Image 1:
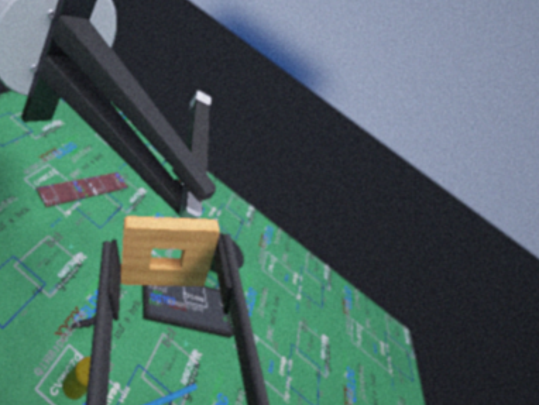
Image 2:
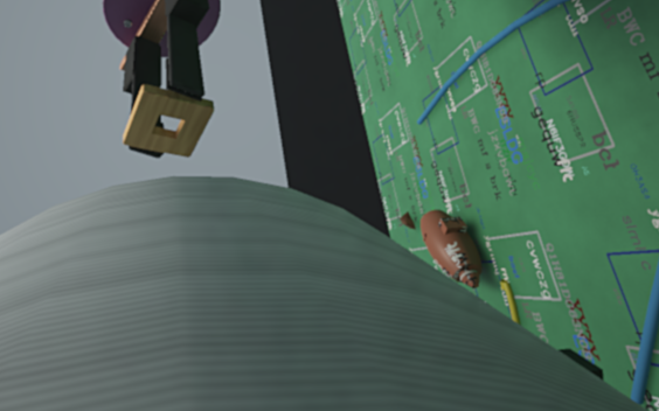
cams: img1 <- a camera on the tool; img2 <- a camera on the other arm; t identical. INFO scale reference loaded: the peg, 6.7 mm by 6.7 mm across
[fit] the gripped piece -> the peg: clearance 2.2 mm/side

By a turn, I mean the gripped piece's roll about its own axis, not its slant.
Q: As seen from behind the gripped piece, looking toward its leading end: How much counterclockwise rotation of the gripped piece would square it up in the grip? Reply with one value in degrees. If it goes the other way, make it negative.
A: 8
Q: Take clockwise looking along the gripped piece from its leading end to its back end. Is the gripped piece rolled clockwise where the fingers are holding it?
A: No
